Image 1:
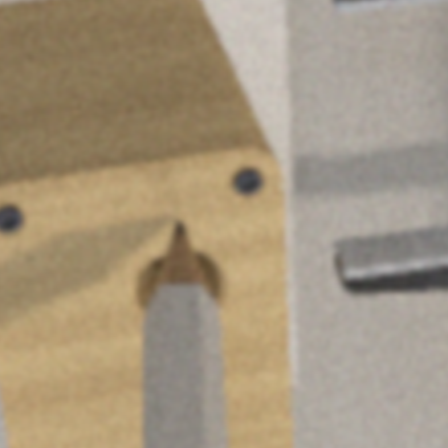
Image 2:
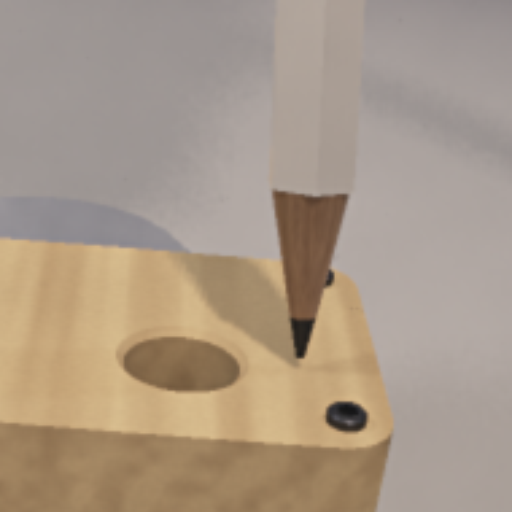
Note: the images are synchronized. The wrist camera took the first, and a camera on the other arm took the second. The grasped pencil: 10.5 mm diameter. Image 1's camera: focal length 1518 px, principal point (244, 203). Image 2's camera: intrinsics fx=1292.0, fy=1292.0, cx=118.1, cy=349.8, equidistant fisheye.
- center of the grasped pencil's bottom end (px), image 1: (179, 222)
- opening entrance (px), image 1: (180, 290)
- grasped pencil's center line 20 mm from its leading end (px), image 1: (181, 309)
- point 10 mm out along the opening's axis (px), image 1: (192, 329)
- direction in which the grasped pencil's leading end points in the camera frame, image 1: [-0.05, -0.59, 0.81]
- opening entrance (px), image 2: (182, 358)
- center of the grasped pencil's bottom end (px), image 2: (300, 357)
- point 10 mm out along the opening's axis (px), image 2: (190, 280)
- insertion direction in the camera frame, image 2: [-0.07, 0.87, 0.49]
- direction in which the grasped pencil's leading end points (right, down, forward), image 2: [-0.02, 0.94, 0.33]
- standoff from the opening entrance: 1.6 mm
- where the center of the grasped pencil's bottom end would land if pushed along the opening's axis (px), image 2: (298, 369)
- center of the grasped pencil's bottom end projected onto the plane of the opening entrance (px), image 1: (177, 216)
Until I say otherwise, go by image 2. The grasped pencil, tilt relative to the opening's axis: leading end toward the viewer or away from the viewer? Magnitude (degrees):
toward, 9.5°
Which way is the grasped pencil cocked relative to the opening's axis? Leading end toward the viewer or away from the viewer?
toward
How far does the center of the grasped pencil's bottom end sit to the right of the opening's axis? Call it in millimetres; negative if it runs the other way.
13.5
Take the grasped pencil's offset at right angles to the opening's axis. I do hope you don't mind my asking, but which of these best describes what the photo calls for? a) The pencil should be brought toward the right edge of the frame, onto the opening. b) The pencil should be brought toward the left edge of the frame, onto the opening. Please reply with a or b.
b
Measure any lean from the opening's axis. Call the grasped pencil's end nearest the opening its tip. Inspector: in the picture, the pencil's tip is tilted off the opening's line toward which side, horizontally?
Right
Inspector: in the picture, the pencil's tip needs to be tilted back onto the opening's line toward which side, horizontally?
Left
